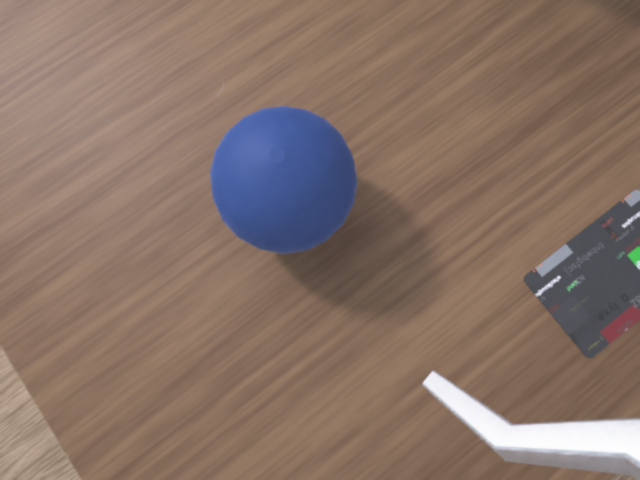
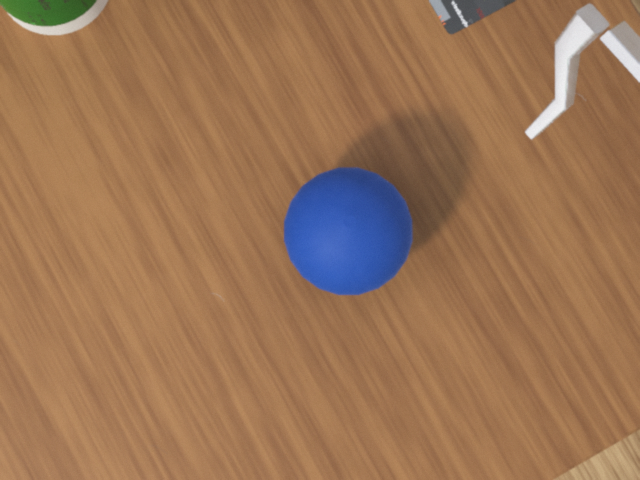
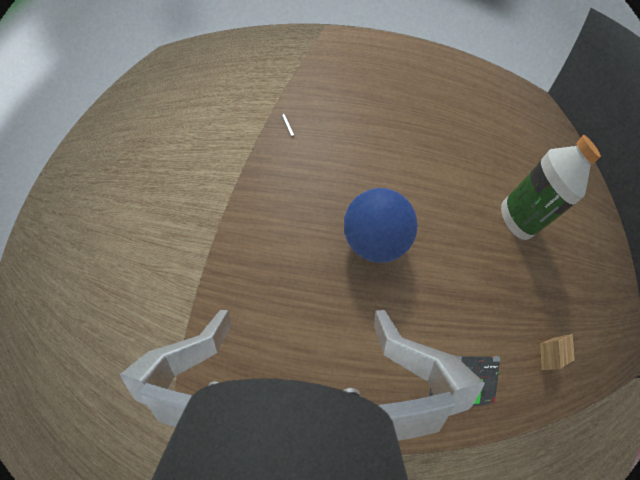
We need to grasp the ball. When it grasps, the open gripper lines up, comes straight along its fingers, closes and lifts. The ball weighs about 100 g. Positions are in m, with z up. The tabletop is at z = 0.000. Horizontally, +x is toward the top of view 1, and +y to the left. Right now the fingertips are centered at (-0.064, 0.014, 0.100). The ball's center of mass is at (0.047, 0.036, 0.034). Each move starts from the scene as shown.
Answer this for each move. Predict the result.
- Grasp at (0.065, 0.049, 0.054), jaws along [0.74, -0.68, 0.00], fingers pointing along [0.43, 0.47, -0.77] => It slips out of the fingers as they lift.
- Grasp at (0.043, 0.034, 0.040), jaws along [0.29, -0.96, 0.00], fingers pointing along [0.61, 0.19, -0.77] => It's held firmly, and lifts cleanly.
